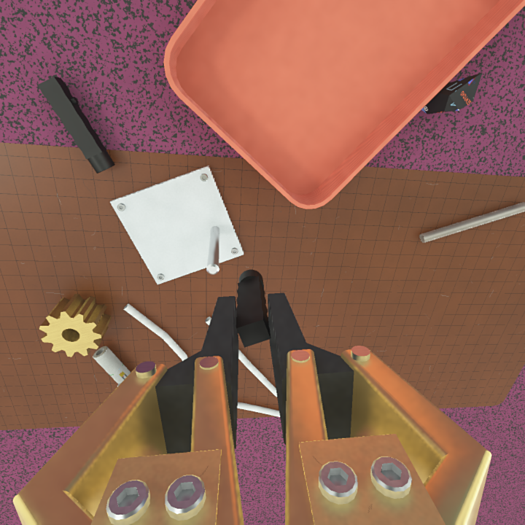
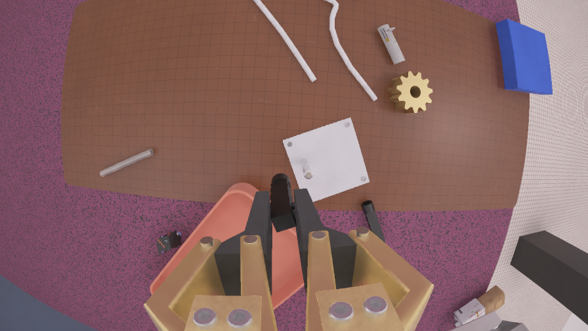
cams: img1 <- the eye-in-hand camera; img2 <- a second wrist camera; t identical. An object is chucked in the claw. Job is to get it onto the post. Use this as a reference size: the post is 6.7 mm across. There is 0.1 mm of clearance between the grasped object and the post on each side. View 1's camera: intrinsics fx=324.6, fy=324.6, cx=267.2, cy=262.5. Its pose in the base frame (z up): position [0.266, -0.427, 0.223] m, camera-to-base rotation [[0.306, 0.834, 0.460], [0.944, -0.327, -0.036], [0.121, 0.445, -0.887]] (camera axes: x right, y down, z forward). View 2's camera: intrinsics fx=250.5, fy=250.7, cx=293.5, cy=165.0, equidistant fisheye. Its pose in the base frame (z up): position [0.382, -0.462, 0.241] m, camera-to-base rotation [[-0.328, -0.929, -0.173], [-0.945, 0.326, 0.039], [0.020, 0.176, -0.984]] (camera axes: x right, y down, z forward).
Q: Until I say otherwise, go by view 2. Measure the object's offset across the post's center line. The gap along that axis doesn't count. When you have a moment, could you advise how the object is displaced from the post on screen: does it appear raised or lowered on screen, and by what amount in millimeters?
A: Lowered, 1 mm
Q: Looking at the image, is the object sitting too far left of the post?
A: Yes
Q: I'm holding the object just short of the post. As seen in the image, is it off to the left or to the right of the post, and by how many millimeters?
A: To the left, 20 mm
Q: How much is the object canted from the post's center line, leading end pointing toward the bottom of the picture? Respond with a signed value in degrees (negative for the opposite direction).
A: -8
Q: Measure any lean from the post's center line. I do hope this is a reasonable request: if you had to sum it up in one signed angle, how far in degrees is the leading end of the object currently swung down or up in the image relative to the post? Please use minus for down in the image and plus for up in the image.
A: +8°
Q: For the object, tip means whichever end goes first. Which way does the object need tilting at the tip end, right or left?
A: Right
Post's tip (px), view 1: (212, 270)
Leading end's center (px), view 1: (250, 280)
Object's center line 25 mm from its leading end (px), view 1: (252, 301)
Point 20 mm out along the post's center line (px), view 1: (211, 289)
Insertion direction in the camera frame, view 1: [-0.12, -0.44, 0.89]
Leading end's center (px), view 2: (280, 181)
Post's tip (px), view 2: (308, 175)
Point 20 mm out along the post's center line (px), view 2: (311, 181)
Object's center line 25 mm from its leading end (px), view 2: (281, 198)
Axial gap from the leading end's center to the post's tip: 15 mm
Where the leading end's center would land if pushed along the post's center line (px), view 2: (281, 176)
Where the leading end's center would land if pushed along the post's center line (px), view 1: (248, 267)
